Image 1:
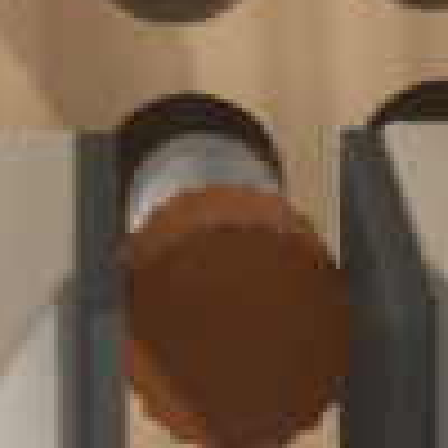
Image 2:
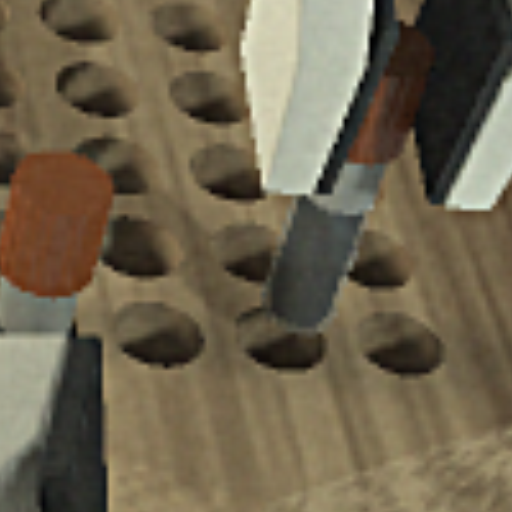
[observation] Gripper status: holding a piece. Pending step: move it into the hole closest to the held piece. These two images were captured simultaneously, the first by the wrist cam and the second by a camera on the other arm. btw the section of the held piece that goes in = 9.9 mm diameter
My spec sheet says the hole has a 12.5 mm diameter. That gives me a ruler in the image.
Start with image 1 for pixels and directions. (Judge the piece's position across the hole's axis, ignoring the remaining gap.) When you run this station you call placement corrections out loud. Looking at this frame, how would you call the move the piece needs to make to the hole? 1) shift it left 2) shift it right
1
